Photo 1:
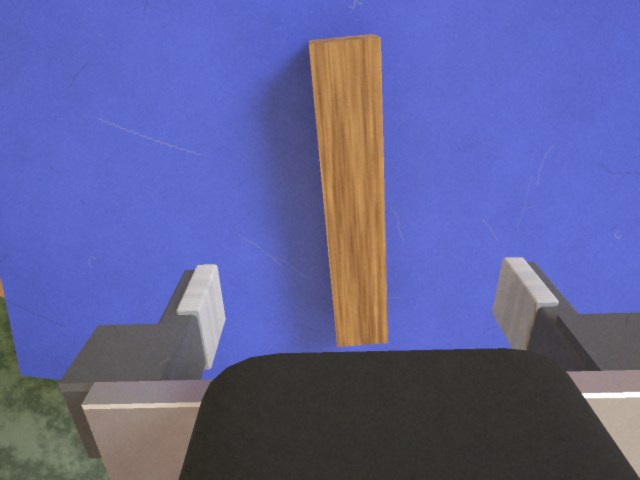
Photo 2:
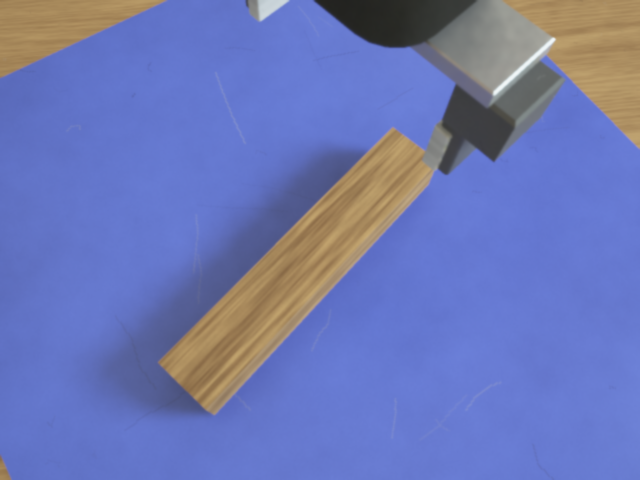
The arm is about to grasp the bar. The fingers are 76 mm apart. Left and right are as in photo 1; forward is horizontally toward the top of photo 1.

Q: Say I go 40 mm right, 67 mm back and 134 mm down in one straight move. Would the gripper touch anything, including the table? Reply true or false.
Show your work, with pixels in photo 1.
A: Path of the gripper's tip: (359, 289) to (401, 255)
Height above the table: 134 mm to 0 mm
After 125 mm, a finger hits the bar at (328, 248).
Answer: true
